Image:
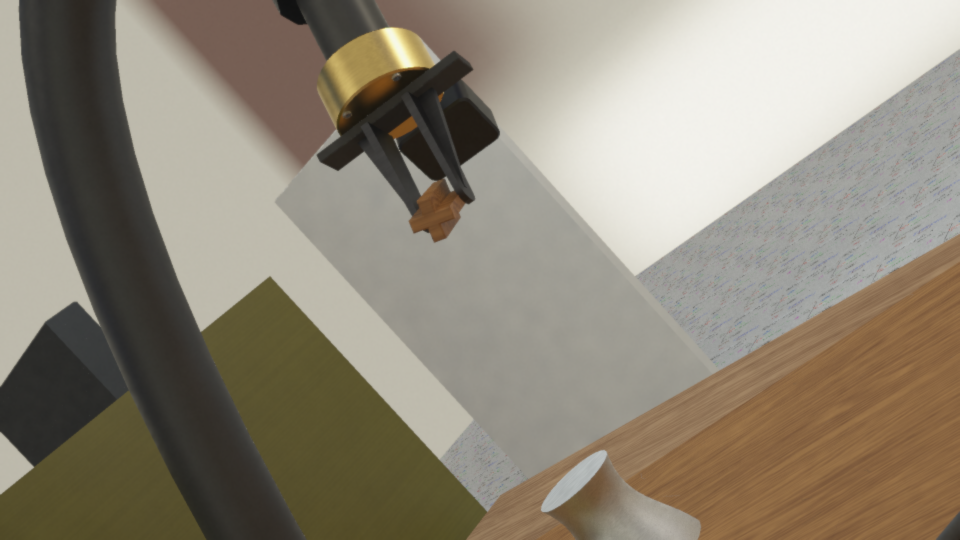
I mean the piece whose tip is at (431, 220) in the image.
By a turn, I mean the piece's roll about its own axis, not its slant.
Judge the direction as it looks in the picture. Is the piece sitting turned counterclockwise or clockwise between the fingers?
Clockwise
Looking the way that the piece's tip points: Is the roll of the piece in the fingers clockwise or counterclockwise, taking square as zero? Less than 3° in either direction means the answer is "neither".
Counterclockwise
